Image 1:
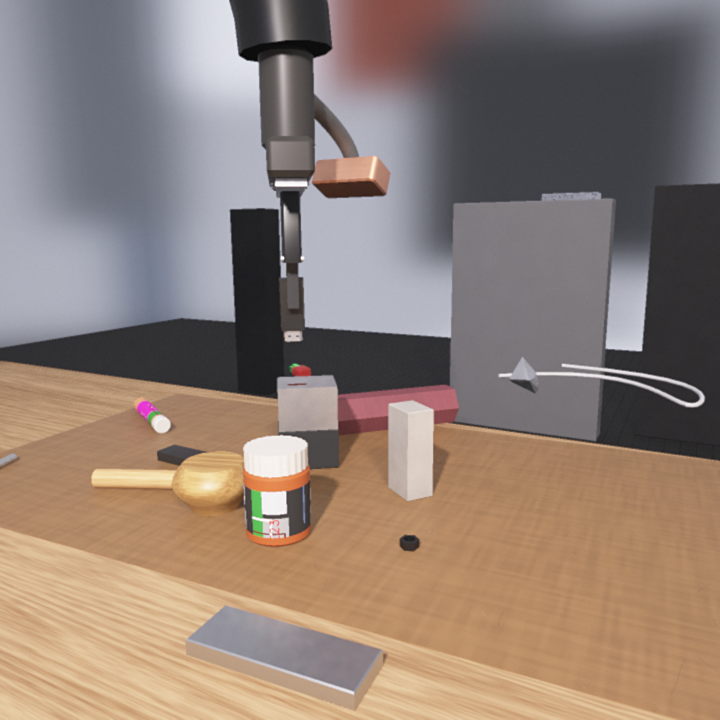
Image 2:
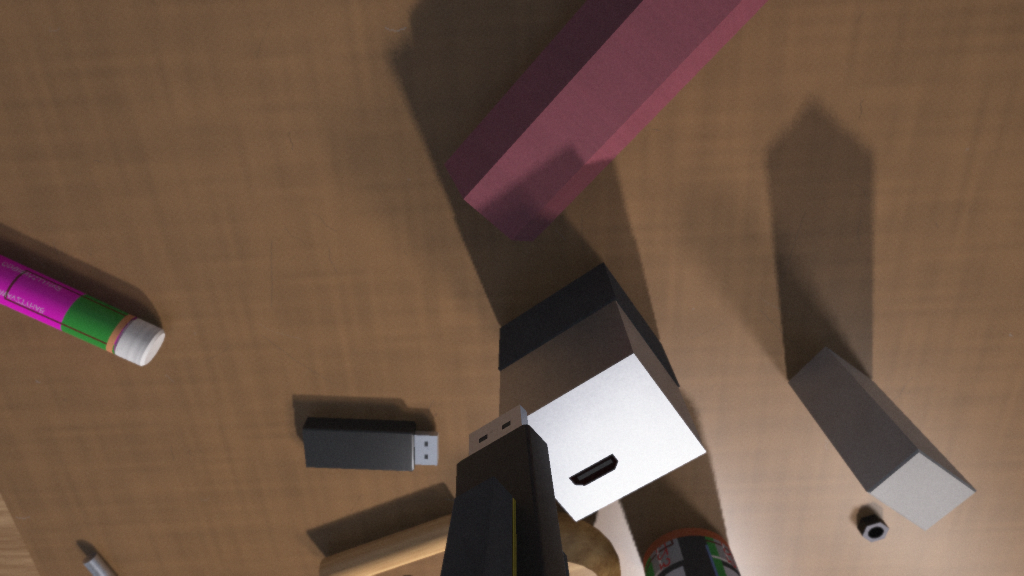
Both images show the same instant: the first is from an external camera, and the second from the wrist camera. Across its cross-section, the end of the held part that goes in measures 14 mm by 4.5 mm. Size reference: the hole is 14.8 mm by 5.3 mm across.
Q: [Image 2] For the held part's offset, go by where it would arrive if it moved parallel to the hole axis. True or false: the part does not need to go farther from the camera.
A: False
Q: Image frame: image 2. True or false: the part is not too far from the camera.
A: True
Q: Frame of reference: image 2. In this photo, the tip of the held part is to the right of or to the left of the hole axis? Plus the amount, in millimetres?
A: Left, 23 mm
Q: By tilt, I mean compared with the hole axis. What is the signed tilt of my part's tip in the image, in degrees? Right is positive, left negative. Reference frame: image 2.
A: -3°
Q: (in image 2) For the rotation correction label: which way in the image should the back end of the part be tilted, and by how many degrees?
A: Left, 3°
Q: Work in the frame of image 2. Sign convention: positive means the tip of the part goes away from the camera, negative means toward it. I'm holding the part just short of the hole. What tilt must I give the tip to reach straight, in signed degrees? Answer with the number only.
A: 6
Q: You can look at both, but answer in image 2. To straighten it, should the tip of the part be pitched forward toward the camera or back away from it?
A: The tip should be pitched back away from the camera.
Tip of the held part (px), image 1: [293, 340]
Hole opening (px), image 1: [297, 384]
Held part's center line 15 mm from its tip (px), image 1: [292, 322]
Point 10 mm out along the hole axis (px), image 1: [296, 371]
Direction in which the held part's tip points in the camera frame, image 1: [0.00, 0.95, 0.30]
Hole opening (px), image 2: [595, 471]
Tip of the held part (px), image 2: [500, 424]
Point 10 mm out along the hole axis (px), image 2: [599, 496]
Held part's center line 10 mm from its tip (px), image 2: [501, 456]
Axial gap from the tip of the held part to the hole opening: 26 mm
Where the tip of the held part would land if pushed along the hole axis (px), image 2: [501, 364]
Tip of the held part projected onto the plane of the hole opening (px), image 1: [294, 372]
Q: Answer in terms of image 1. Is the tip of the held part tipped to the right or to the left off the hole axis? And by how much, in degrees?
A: 0°
